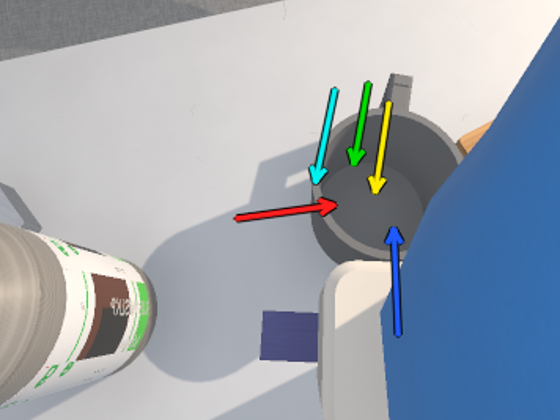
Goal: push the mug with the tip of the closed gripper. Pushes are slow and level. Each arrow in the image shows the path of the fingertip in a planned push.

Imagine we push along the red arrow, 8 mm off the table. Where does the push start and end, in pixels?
From (237, 218) to (333, 205)

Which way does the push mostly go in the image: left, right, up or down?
right

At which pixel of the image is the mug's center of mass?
(378, 190)

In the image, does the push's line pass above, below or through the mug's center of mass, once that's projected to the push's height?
Through it

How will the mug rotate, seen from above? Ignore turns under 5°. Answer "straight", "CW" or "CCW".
straight
